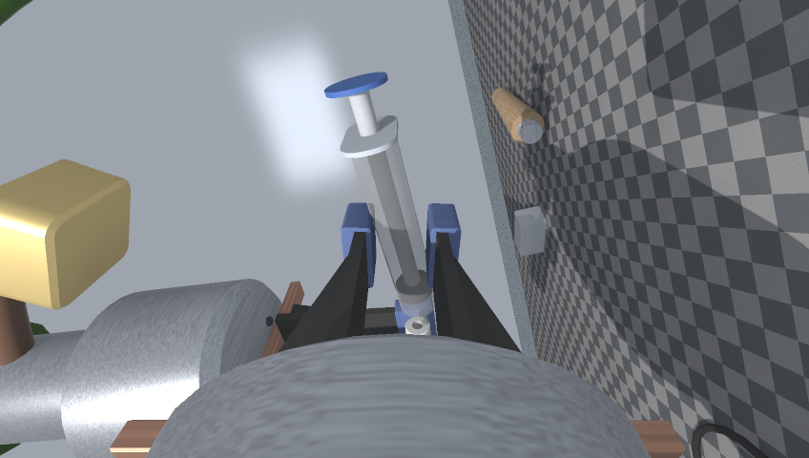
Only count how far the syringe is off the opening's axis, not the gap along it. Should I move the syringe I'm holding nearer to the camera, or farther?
I should move it nearer.

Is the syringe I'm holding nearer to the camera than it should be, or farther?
It's farther than it should be.

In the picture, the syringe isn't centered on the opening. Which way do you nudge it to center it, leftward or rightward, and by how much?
Leftward, 3.2 mm

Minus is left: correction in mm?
-3.2 mm

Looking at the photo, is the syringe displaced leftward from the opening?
No

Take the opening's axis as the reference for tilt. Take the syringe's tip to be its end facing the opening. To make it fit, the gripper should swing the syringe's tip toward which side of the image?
Left

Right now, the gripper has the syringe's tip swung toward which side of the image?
Right
